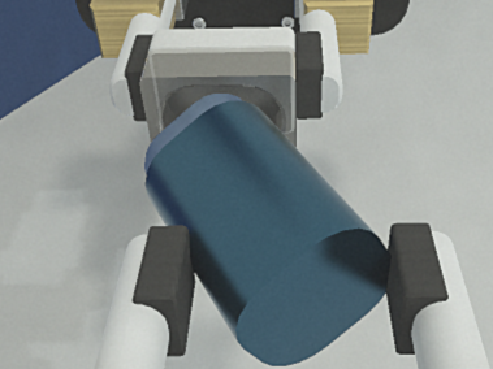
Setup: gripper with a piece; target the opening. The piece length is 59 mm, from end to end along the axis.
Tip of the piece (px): (196, 141)
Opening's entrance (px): (221, 123)
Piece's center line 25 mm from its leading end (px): (241, 200)
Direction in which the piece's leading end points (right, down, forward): [-0.47, -0.64, 0.60]
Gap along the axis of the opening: 7.9 mm
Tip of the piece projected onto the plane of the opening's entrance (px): (199, 122)
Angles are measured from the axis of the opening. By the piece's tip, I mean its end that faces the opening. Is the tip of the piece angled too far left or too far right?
Too far left
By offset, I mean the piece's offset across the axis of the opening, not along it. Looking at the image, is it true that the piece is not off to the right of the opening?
Yes
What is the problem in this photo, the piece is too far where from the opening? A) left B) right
A
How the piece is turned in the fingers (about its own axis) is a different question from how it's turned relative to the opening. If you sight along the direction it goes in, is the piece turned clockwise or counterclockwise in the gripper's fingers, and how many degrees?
Counterclockwise, 28 degrees
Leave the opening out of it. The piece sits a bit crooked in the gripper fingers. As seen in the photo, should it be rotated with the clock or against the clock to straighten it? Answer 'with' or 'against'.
with
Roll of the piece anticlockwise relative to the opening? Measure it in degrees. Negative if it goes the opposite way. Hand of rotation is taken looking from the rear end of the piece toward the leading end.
29
